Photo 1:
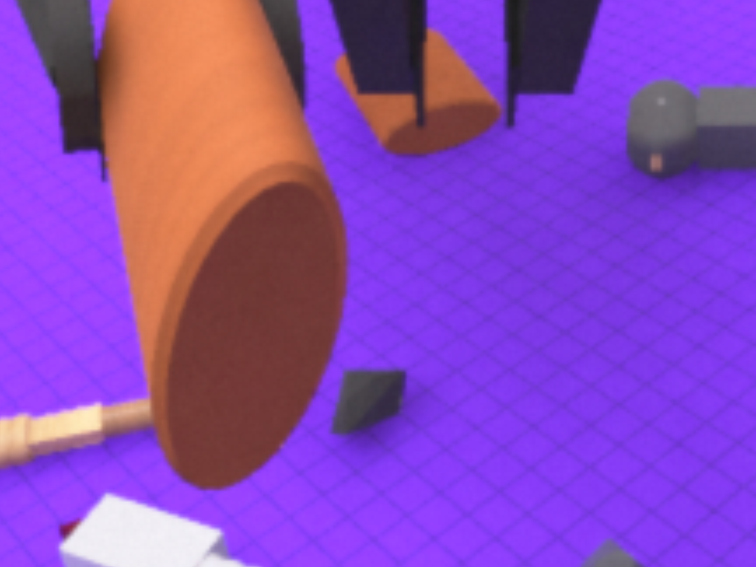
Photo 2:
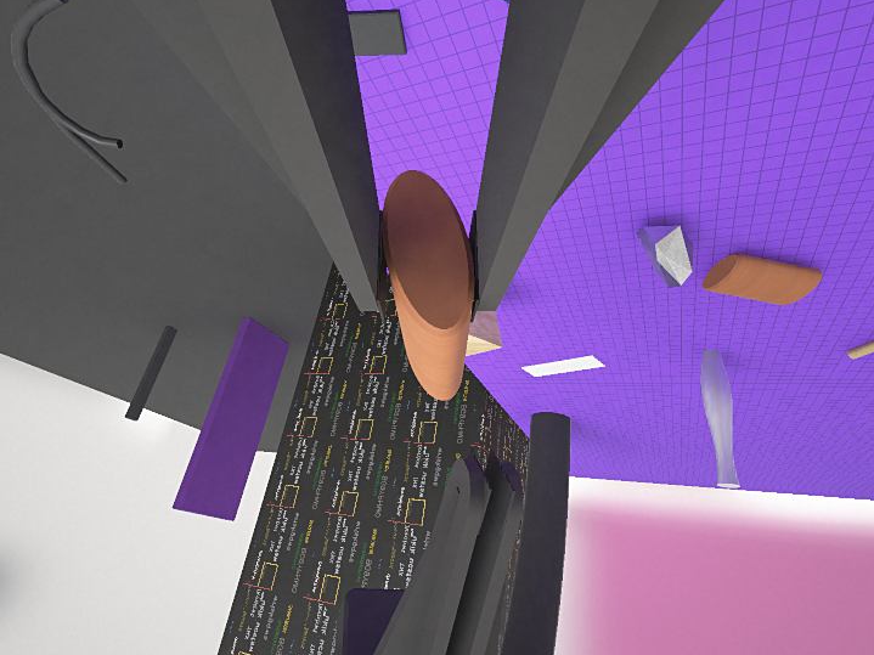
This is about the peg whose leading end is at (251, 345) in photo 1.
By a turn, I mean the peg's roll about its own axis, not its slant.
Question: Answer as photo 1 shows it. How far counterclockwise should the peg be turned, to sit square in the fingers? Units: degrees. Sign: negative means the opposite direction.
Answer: 11.7

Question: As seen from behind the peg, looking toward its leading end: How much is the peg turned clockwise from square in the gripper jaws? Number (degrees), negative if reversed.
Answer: -11.7

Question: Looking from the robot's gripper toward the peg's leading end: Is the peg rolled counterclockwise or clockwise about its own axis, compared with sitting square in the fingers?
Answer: Counterclockwise
